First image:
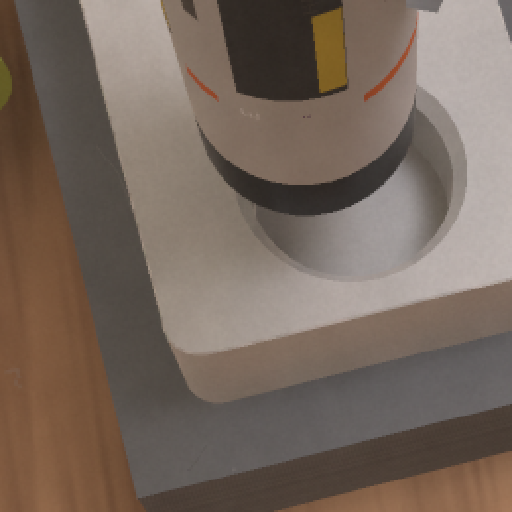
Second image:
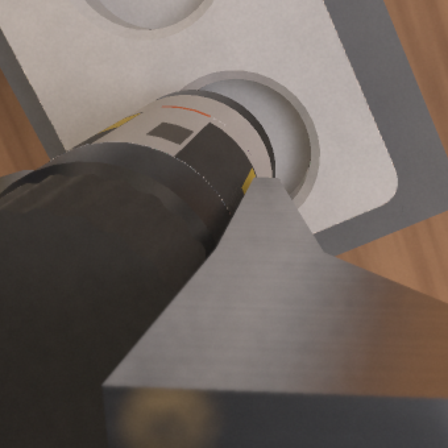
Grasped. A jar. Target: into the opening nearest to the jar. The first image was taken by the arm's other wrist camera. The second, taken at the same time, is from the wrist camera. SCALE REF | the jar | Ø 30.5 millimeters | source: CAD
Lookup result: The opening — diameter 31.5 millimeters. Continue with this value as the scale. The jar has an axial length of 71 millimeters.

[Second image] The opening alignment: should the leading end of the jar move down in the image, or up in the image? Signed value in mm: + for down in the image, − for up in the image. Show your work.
Leading end at (200, 164), opening at (236, 154)
Gap along the axis ≈ 9.6 mm
Pushed straight in, it lands at (209, 154)
Its miss has a component of 0.5 px down in the image
Scale that way ≈ 4.61 px/mm
Offset = 0.5 / 4.61 = 0.1 mm
=> -0.1
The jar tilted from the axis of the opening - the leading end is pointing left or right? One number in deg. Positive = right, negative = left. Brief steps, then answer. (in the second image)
Leading end at (200, 164)
50 mm back along its center line: (118, 264)
If it were straight, that would be at (121, 252)
The difference has a component of 4.5 px left
At about 7.88 px/mm, that's 4.5 / 7.88 = 0.6 mm
Its tail end leans asin(0.6 / 50) = 1° that way, so its leading end points right
=> 1
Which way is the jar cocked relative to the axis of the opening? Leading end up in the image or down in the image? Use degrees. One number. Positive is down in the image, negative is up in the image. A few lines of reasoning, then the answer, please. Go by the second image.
Leading end at (200, 164)
50 mm back along its center line: (118, 264)
If it were straight, that would be at (121, 252)
The difference has a component of 11.7 px down in the image
At about 7.51 px/mm, that's 11.7 / 7.51 = 1.6 mm
Its tail end leans asin(1.6 / 50) = 2° that way, so its leading end points up in the image
=> -2
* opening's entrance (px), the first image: (350, 171)
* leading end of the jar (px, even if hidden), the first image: (307, 121)
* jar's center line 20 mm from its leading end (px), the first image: (293, 11)
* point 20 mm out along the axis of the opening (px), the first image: (346, 72)
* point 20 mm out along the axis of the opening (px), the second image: (220, 176)
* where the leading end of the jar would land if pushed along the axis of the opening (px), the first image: (312, 166)
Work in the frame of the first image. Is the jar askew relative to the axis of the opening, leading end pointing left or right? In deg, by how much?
right, 1°
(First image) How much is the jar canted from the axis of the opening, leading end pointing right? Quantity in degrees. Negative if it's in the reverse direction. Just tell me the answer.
1
